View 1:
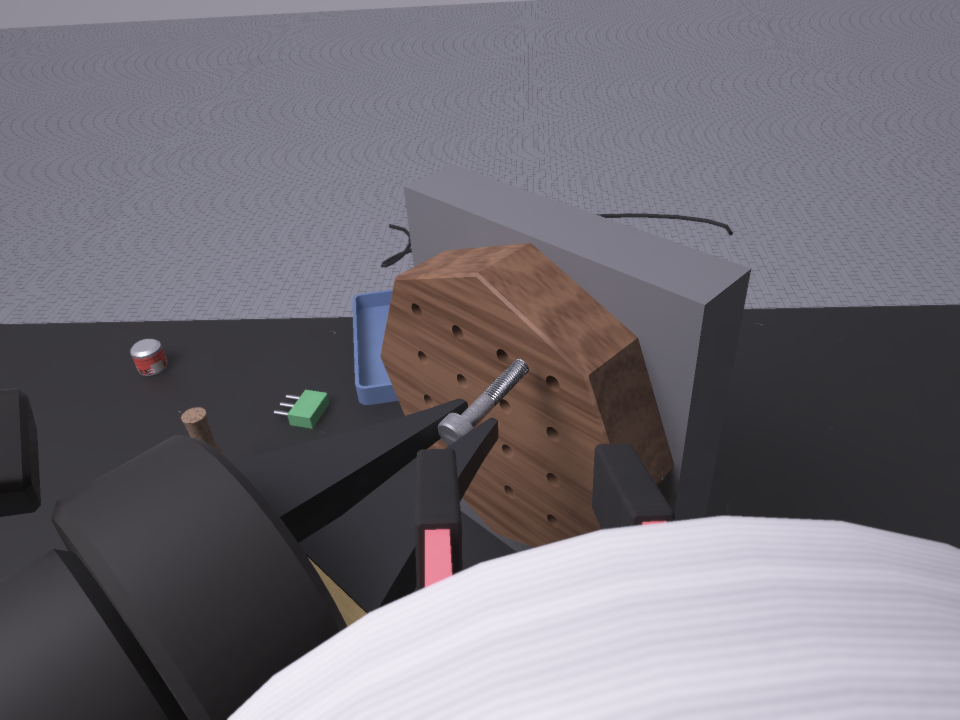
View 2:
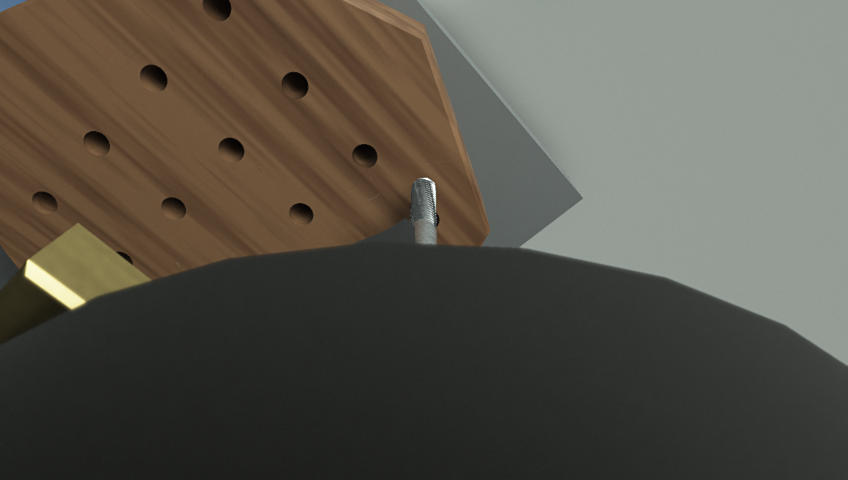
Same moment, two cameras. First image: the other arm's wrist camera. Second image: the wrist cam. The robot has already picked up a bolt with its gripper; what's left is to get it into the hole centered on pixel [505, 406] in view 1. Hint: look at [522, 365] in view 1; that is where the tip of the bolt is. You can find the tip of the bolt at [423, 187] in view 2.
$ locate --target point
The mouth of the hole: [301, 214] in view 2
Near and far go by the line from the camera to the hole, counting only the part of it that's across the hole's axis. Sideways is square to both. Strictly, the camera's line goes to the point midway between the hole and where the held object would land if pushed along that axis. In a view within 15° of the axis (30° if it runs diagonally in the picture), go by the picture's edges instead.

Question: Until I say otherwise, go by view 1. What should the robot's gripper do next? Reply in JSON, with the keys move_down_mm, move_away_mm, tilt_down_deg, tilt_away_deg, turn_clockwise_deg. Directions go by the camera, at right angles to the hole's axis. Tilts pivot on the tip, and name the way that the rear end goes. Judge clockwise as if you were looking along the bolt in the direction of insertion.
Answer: {"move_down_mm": 8.3, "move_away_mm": 31.7, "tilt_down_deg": -9, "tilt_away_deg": -1, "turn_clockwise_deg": 0}
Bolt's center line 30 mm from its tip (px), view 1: [465, 423]
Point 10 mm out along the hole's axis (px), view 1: [486, 420]
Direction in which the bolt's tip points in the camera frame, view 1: [0.61, -0.59, 0.53]
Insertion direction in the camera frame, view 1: [0.70, -0.46, 0.54]
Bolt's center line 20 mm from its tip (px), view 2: [422, 234]
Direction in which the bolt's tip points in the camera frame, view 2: [0.01, -0.57, 0.82]
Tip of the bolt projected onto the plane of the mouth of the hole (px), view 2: [423, 180]
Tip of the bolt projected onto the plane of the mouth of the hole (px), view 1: [533, 357]
